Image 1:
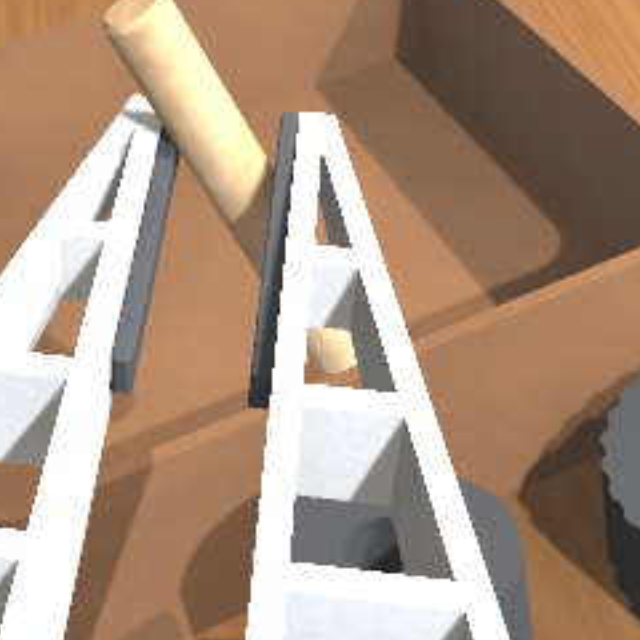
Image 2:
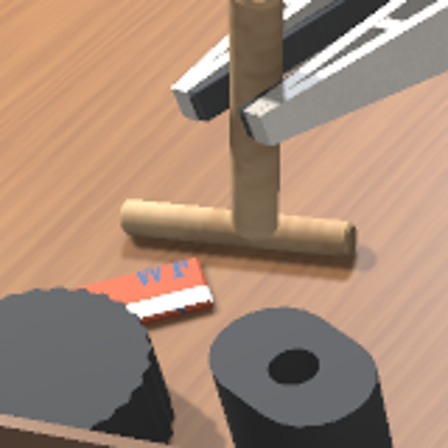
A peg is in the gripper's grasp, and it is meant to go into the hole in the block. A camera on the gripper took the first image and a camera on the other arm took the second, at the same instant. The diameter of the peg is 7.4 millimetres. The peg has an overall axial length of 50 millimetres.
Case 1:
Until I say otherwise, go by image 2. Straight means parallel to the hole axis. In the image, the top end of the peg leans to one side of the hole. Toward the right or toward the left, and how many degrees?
Toward the right, 9°
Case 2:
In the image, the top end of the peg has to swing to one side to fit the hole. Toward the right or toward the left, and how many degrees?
Toward the left, 9°
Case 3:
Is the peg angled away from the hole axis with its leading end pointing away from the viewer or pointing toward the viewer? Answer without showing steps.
Away
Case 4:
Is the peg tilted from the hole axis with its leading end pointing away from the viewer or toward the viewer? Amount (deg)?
Away, 14°
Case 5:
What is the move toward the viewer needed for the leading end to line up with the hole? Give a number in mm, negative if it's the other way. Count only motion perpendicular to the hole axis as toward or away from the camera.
-0.3
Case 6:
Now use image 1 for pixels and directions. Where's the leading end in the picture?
(344, 352)
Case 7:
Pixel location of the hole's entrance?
(380, 547)
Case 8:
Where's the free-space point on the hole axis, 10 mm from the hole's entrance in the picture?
(370, 490)
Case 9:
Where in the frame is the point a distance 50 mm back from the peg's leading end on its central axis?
(133, 8)
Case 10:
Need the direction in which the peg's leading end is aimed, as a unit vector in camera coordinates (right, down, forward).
[0.45, 0.77, 0.45]
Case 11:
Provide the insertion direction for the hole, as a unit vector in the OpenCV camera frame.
[0.17, 0.84, 0.51]
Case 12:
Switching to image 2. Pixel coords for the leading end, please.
(254, 224)
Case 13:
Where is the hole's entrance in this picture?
(293, 367)
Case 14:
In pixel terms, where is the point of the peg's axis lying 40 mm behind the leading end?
(256, 40)
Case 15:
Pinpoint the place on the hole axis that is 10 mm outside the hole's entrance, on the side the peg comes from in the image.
(282, 324)
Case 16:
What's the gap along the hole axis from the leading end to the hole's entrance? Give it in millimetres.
32.0 mm
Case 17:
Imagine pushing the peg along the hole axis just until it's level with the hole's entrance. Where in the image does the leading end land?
(292, 368)
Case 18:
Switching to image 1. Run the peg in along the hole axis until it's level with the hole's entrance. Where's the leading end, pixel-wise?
(379, 543)
